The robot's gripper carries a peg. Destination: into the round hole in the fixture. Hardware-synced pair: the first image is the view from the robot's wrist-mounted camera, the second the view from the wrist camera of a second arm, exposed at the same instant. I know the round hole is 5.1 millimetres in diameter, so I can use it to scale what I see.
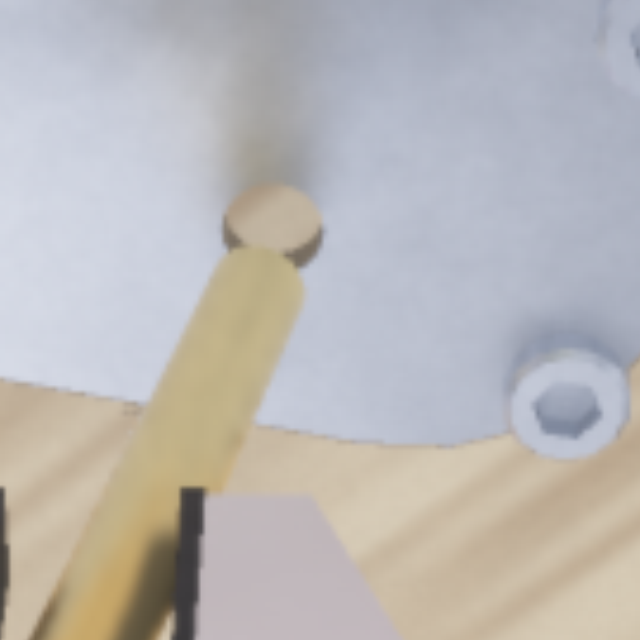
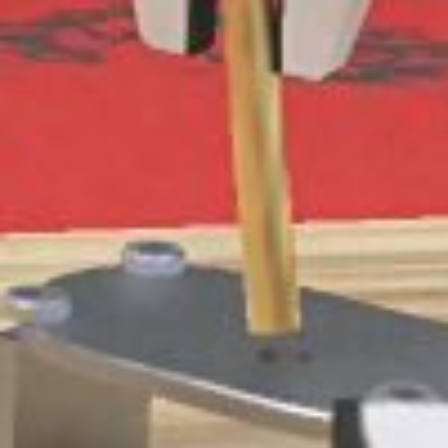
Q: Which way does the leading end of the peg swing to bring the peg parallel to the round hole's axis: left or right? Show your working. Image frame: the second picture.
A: Leading end at (274, 326)
20 mm back along its center line: (256, 112)
If it were straight, that would be at (290, 115)
The difference has a component of 34.2 px left
At about 11.15 px/mm, that's 34.2 / 11.15 = 3.1 mm
Its rear end leans asin(3.1 / 20) = 9° that way, so its leading end points right
Answer: left
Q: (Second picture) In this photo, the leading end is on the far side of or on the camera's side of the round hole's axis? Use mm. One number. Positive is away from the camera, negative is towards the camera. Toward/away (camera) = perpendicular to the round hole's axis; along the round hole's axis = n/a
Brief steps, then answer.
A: The second picture: leading end at (274, 326), round hole at (284, 356)
The first picture: leading end at (257, 290), round hole at (272, 230)
Let g be the gap along the axis, d the offset away from the second picture's camera, and s the offset to the right in the second picture
s ≈ -1.1 mm
In the second picture it looks 2.6 mm out along the axis: 0.95 g + 0.33 d = 2.6
In the first picture it looks 2.9 mm out along the axis: 0.45 g - 0.8 d - 0.38 s = 2.9
Solving: g = 3.2 mm, d = -1.3 mm
Answer: -1.3
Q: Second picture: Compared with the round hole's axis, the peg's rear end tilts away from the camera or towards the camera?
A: away
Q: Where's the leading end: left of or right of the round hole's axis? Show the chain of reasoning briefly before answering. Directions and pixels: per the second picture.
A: Leading end at (274, 326), round hole at (284, 356)
Gap along the axis ≈ 3.2 mm
Pushed straight in, it lands at (271, 360)
Its miss has a component of 12.0 px left
Scale that way ≈ 10.81 px/mm
Offset = 12.0 / 10.81 = 1.1 mm
Answer: left
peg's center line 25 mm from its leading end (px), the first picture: (129, 565)
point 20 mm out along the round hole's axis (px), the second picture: (300, 147)
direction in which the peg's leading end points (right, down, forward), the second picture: [0.10, 0.94, 0.31]
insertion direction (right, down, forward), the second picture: [-0.04, 0.92, 0.39]
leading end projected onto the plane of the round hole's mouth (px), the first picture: (260, 259)
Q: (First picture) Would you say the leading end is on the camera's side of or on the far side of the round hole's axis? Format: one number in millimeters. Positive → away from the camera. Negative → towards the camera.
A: 1.6
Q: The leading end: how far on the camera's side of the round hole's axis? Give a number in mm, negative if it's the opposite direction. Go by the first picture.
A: -1.6
